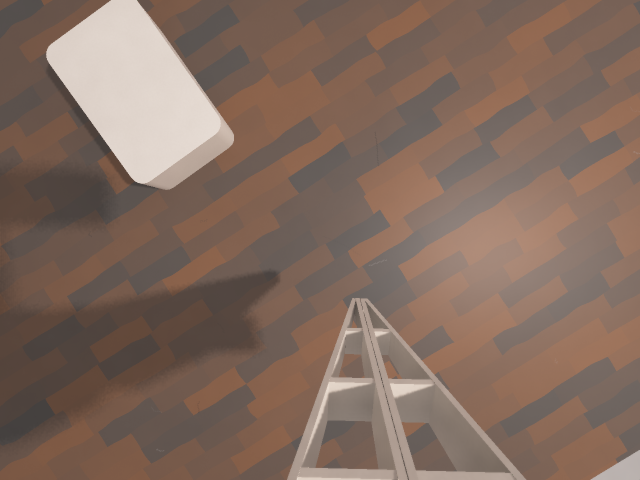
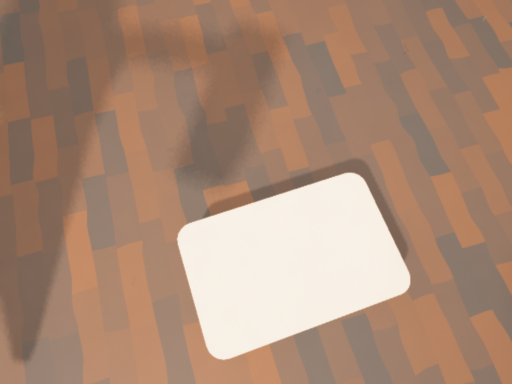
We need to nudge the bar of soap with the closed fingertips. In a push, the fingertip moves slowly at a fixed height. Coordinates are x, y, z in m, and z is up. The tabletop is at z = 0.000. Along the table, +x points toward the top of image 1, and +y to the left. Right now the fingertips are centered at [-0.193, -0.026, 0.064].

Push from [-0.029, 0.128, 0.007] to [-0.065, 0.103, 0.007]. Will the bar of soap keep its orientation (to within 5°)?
Yes.
